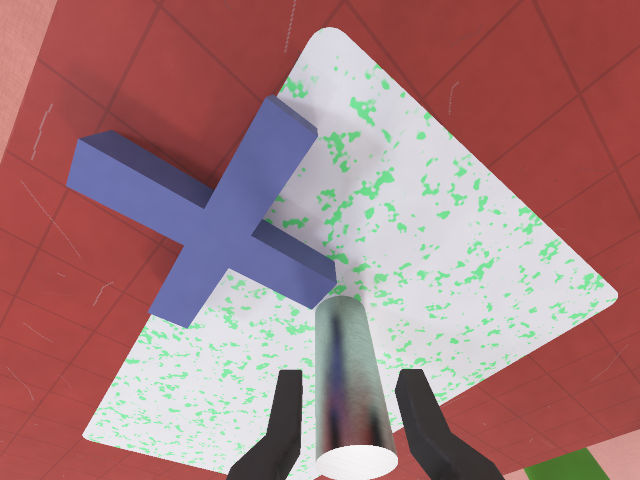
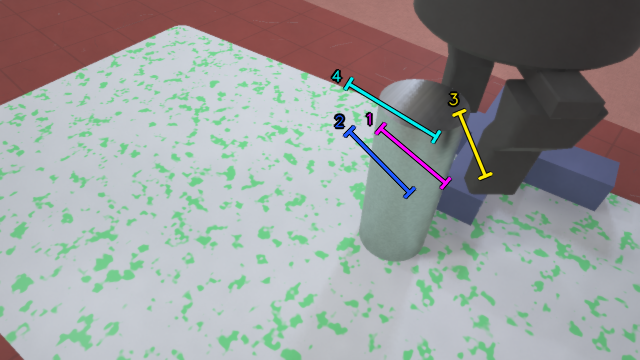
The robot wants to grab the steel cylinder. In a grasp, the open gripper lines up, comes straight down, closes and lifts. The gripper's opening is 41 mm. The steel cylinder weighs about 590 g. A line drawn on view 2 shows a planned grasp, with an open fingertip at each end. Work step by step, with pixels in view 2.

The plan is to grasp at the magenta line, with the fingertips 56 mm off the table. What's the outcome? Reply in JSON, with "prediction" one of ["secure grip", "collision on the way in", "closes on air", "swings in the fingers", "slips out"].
Open fingertips: [380, 128] and [445, 183]
Way in: clear.
The fingers overlap it by 27 mm from their tips.
Width at the pads: 33 mm
Once gripped, the pads press on it head-on.
Weight: about 590 g
Center of mass: [405, 179], 0 mm horizontally from the middle of where it's gripped
The pads can hold that.
Answer: {"prediction": "secure grip"}
